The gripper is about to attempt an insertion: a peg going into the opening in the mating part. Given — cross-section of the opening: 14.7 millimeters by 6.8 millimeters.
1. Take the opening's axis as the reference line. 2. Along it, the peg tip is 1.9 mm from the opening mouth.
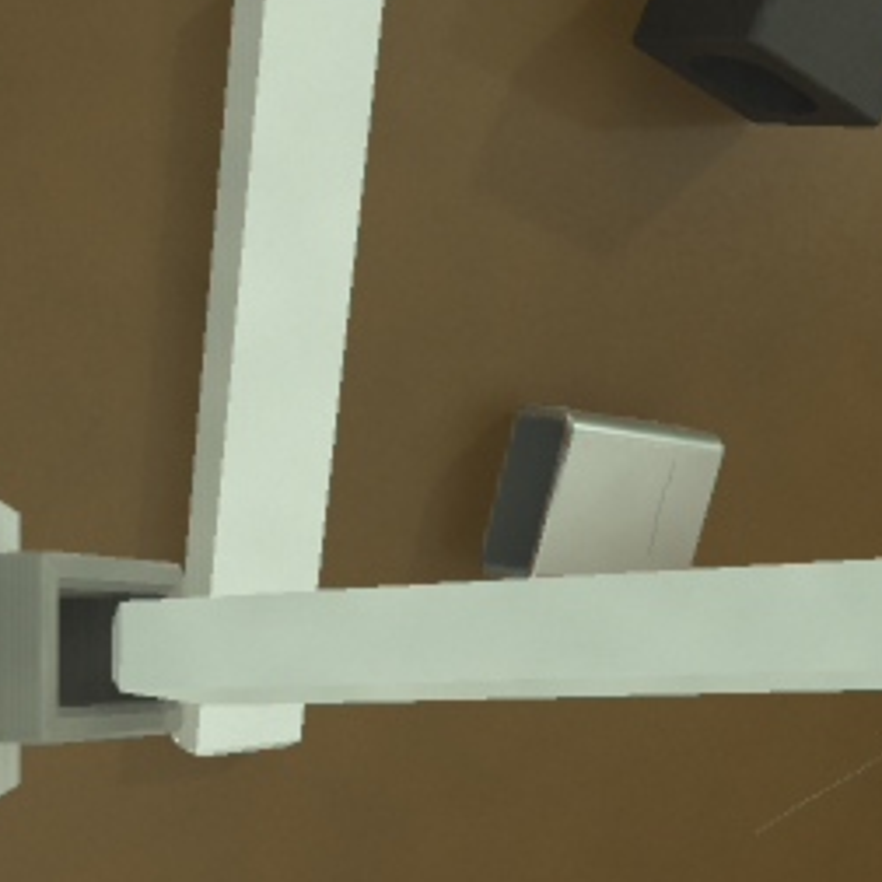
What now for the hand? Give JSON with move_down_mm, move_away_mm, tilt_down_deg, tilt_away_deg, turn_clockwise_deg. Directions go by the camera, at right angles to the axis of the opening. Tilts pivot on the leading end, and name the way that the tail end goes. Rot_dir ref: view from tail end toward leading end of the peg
{"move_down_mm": -0.5, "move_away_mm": -0.5, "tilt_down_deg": 2, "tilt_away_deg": -1, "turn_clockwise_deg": -5}
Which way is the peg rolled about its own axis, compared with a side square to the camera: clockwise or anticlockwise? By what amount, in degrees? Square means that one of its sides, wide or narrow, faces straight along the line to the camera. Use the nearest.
6 degrees clockwise
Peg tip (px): (153, 656)
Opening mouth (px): (121, 648)
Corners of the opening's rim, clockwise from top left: (63, 587), (173, 594), (173, 702), (63, 708)
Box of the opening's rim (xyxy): [63, 587, 173, 708]
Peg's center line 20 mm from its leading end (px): (492, 643)
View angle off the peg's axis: 65 degrees
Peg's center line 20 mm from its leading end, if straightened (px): (490, 654)
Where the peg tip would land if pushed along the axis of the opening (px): (124, 657)
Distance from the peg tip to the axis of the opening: 0.0007 m
